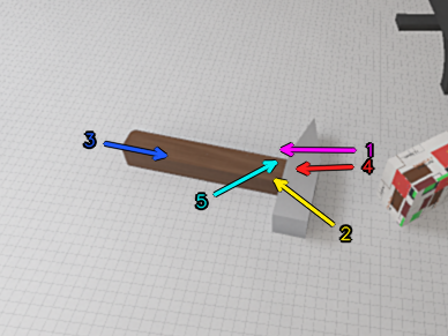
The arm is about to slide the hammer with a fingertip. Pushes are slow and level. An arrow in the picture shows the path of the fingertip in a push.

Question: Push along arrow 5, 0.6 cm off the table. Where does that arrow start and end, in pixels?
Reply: From (215, 194) to (275, 162)

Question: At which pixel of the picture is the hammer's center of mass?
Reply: (292, 180)

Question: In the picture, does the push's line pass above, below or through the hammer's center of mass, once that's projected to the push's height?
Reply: Above it

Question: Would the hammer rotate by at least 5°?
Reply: Yes.
